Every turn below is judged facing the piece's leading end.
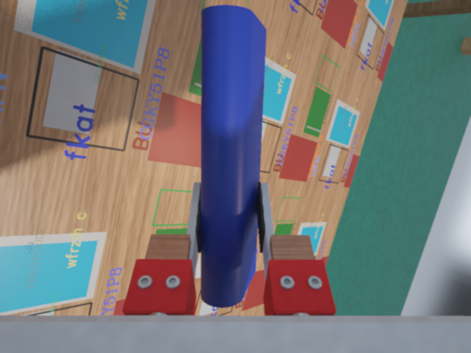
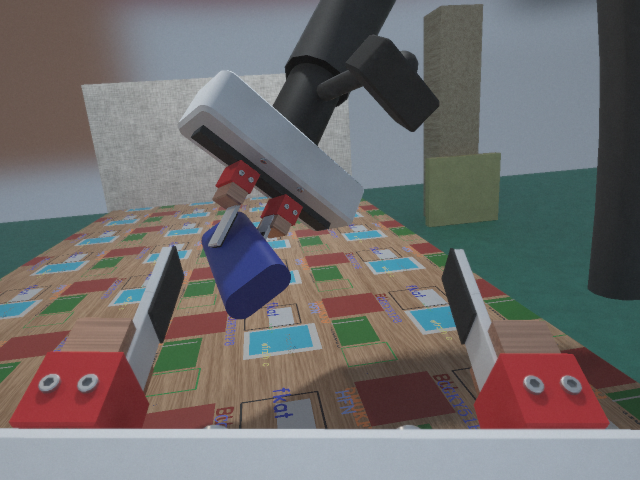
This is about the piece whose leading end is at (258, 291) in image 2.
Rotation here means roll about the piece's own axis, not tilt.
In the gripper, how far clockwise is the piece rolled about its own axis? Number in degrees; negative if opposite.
17

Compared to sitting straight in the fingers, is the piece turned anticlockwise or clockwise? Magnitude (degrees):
17 degrees clockwise
